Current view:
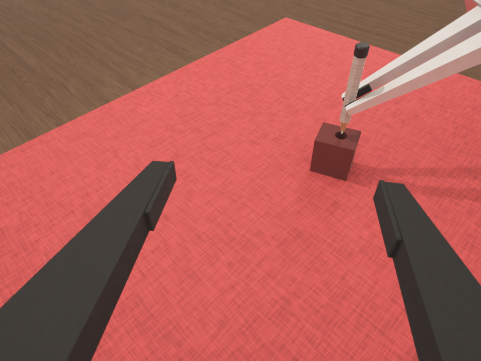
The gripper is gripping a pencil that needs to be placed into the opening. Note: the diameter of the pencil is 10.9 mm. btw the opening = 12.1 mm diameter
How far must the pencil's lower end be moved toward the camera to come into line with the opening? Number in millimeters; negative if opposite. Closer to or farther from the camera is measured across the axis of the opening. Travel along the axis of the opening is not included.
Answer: 0.5

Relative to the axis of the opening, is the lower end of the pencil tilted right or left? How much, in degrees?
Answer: 0 degrees

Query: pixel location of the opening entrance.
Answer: [341, 135]

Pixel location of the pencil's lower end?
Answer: [341, 133]

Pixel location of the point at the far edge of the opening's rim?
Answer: [342, 131]

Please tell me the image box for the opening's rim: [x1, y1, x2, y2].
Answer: [335, 131, 347, 139]

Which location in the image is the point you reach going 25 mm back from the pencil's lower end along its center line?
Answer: [346, 112]

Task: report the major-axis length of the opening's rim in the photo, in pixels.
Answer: 13 px

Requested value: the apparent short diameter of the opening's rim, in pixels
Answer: 8 px

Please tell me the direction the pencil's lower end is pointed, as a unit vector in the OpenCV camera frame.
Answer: [0.04, 0.67, 0.74]

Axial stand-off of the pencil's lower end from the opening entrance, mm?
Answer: 1.8 mm

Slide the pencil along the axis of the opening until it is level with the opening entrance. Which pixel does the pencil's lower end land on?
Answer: [341, 135]
